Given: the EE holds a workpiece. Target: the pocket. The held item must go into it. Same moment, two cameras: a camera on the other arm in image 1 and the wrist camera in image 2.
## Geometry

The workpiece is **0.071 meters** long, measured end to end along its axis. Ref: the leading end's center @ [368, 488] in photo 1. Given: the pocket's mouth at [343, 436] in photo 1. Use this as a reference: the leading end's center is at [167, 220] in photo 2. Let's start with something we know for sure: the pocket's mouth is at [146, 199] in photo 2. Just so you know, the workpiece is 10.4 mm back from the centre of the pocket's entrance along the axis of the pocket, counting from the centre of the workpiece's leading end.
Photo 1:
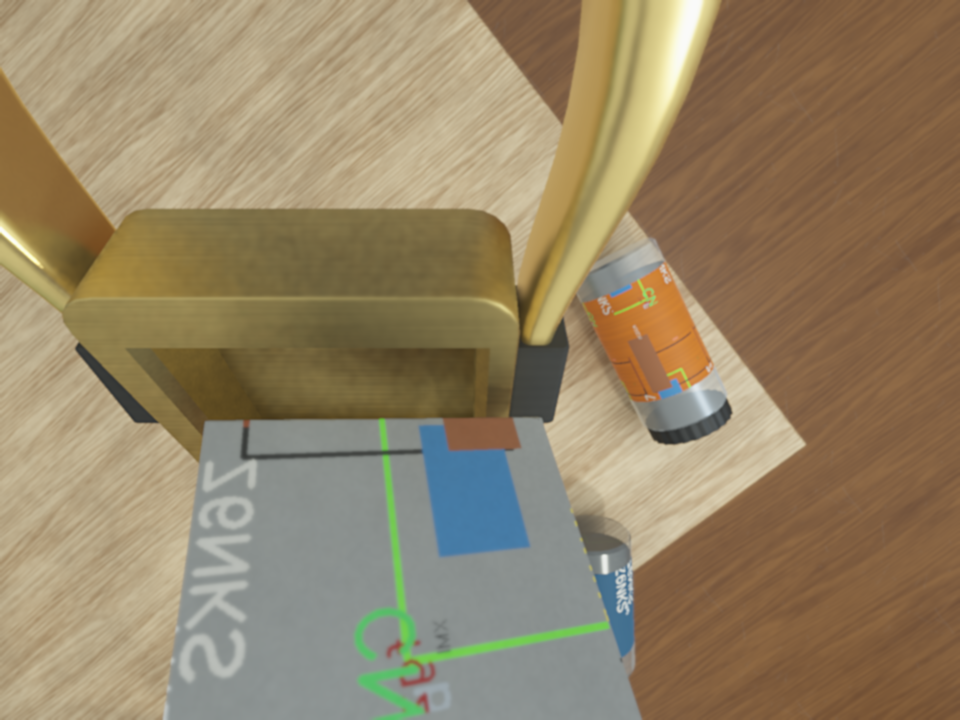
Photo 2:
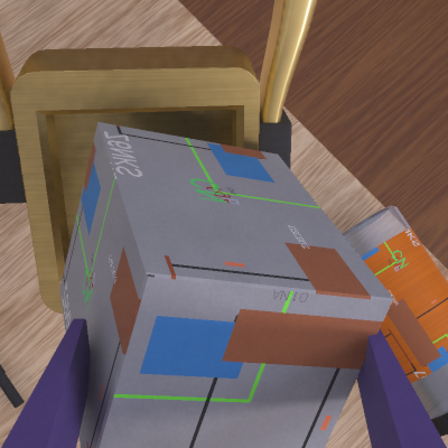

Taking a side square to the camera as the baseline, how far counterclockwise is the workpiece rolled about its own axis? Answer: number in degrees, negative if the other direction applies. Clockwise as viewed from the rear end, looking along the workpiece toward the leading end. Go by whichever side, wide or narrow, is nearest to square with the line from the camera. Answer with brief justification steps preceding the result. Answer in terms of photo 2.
Across its leading end, its midline runs from [77, 208] to [250, 231]
Square to the camera, that would run from [83, 255] to [251, 186]
So it's rolled about 34° clockwise
Answer: -34

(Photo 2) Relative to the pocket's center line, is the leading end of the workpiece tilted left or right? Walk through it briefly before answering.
Leading end at [167, 220]
50 mm back along its center line: [212, 330]
If it were straight, that would be at [169, 334]
The difference has a component of 43.5 px right
At about 4.54 px/mm, that's 43.5 / 4.54 = 9.6 mm
Its rear end leans asin(9.6 / 50) = 11° that way, so its leading end points left
Answer: Left

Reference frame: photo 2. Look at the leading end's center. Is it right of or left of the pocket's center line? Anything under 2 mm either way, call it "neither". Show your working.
Leading end at [167, 220], pocket at [146, 199]
Gap along the axis ≈ 10.4 mm
Pushed straight in, it lands at [167, 203]
Its miss has a component of 21.2 px right
Scale that way ≈ 3.45 px/mm
Offset = 21.2 / 3.45 = 6.1 mm
Answer: Right

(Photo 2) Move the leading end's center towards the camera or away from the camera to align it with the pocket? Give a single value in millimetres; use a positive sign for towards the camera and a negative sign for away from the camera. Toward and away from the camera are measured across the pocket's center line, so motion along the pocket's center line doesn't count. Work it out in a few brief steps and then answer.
Photo 2: leading end at [167, 220], pocket at [146, 199]
Photo 1: leading end at [368, 488], pocket at [343, 436]
Let g be the gap along the axis, d the offset away from photo 2's camera, and s the offset to the right in photo 2
s ≈ 6.1 mm
In photo 2 it looks 5.7 mm out along the axis: 0.47 g + 0.88 d - 0.03 s = 5.7
In photo 1 it looks 9.1 mm out along the axis: 0.89 g + 0.45 d - 0.1 s = 9.1
Solving: g = 10.3 mm, d = 1.2 mm
Answer: 1.2

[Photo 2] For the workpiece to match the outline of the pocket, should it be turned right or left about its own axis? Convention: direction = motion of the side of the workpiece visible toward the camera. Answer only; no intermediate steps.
Left

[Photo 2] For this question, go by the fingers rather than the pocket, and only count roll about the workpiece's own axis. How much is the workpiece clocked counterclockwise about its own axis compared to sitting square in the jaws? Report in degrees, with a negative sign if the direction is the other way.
-17
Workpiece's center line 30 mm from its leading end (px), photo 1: [383, 672]
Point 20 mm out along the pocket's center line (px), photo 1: [326, 537]
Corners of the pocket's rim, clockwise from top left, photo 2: [44, 117], [237, 112], [235, 270], [65, 277]
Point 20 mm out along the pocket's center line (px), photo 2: [145, 234]
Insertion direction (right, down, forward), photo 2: [-0.07, -0.50, 0.87]
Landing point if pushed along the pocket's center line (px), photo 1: [374, 439]
